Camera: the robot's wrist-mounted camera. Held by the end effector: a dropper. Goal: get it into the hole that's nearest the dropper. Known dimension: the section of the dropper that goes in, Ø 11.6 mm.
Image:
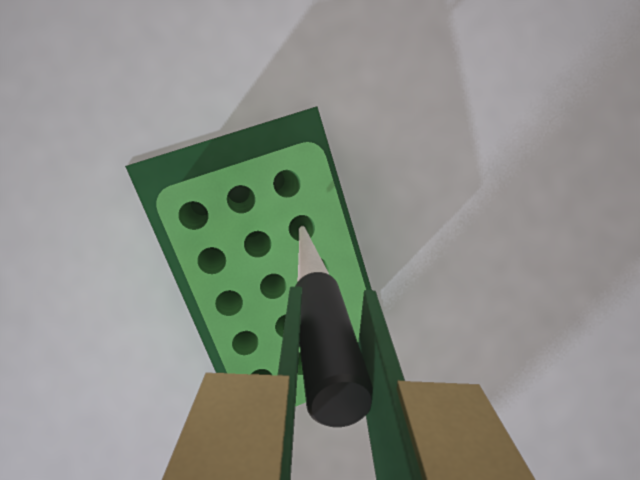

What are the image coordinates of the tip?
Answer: (302, 228)
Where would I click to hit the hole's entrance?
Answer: (301, 228)
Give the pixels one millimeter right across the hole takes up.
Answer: 2.2
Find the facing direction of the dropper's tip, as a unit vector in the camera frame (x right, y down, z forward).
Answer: [-0.11, -0.39, 0.91]
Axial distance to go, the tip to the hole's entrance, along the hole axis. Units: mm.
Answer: Unclear when looking along the axis: about 5 to 24 mm. A look from the side would help.
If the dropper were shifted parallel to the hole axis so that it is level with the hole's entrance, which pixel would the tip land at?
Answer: (298, 225)
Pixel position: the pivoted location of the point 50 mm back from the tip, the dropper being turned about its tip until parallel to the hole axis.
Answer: (332, 254)
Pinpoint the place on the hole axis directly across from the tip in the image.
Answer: (305, 231)
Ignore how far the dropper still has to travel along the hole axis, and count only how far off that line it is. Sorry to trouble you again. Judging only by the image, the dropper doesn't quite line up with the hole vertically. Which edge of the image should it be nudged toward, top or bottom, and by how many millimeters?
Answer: Bottom, 1.3 mm
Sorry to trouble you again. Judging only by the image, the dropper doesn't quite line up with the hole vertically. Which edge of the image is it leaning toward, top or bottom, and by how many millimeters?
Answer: Top, 1.3 mm
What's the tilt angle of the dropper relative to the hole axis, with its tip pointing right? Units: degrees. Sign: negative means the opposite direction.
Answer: 6
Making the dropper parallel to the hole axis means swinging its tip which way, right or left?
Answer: left
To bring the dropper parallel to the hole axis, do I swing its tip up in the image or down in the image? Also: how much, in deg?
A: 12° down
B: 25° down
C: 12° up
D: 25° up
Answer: A
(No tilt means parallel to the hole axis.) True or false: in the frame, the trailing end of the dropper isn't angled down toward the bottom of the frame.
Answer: False
